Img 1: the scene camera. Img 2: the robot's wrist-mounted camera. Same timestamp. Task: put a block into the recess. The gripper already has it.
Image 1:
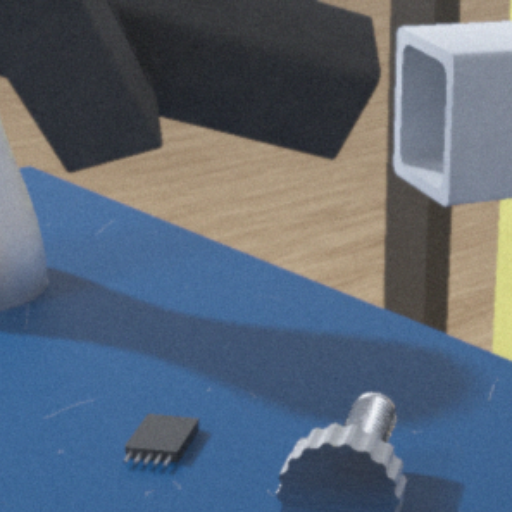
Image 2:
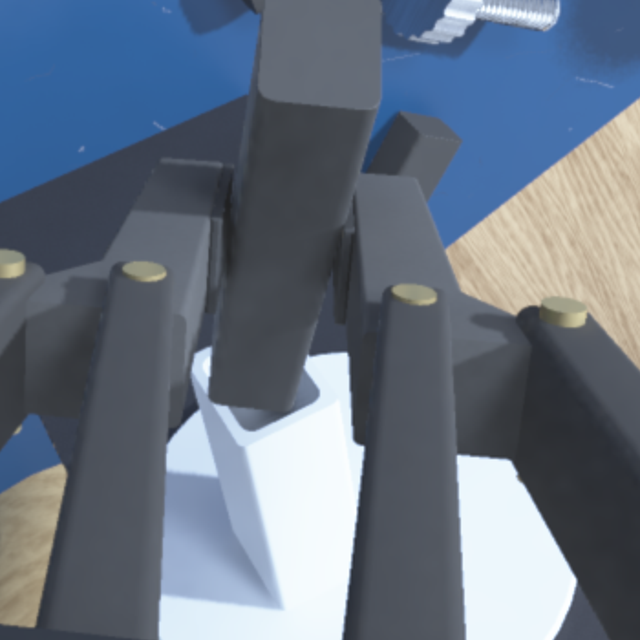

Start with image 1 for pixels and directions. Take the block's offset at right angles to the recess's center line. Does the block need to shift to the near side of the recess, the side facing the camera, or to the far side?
far

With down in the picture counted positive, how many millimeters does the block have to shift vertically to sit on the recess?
4.6 mm

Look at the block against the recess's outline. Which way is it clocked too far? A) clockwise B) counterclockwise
A

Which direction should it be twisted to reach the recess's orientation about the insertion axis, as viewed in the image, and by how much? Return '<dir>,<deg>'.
counterclockwise,30

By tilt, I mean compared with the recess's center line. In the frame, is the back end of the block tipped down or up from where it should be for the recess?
up

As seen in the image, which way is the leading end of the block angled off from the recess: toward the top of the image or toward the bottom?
bottom
